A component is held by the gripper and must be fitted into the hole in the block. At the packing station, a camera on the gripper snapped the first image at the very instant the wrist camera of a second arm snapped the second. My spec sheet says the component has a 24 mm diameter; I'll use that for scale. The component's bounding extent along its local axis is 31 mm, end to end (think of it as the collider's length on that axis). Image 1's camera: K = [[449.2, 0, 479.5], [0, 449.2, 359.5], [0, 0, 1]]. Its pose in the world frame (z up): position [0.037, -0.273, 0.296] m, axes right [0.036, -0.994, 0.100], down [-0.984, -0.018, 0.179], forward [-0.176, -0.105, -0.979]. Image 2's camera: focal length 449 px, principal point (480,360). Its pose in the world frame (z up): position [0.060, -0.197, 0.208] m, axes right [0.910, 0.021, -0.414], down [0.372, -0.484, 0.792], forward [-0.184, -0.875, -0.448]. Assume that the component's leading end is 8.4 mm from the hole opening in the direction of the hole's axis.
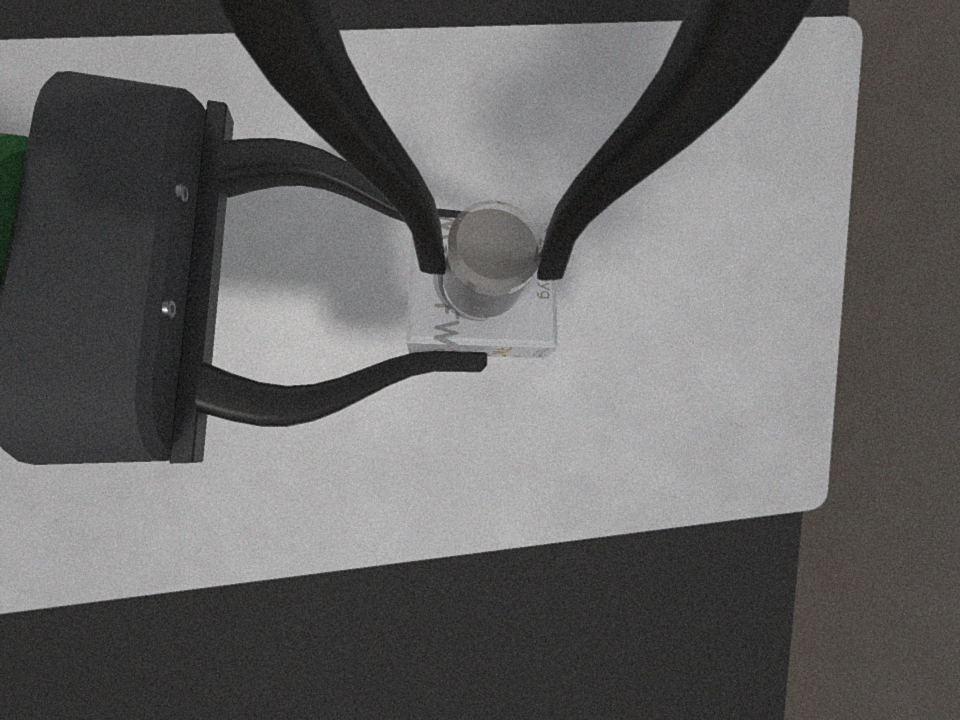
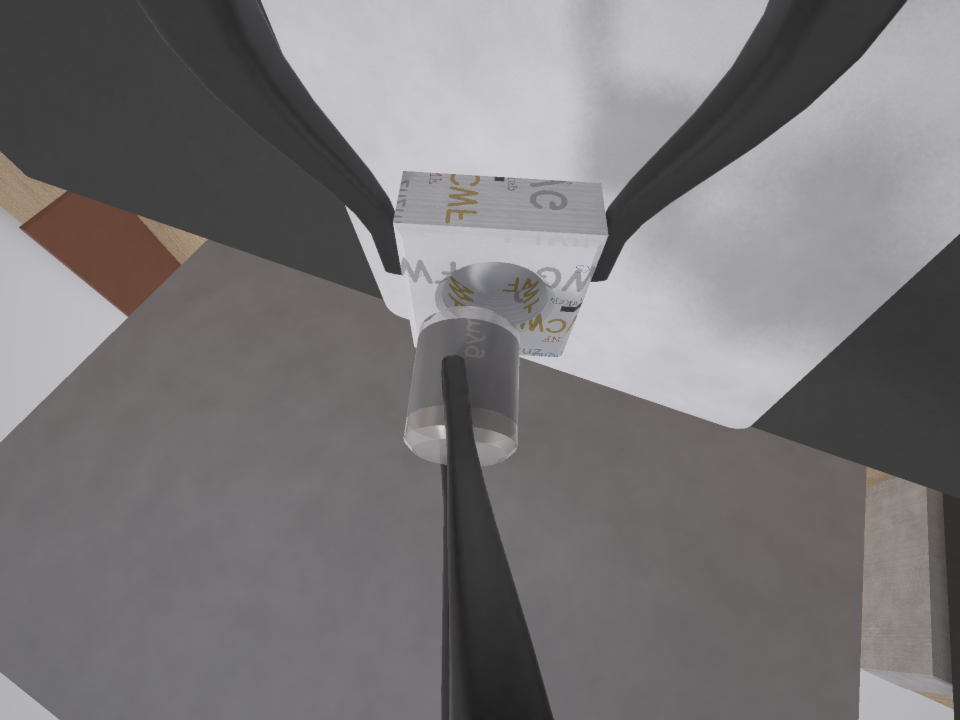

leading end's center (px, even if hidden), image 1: (481,284)
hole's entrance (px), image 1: (478,277)
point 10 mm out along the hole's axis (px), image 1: (481,265)
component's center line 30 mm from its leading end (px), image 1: (496,242)
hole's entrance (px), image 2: (494,302)
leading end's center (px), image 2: (470,329)
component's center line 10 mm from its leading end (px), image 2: (466,366)
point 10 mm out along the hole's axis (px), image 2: (493,336)
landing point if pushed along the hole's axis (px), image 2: (471,301)
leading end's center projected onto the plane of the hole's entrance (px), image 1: (478,293)
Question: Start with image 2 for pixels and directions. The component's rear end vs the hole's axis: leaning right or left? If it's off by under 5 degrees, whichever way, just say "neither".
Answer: neither
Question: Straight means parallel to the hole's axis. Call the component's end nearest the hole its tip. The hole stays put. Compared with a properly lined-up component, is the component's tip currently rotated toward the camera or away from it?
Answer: The tip is rotated 2° toward the camera.
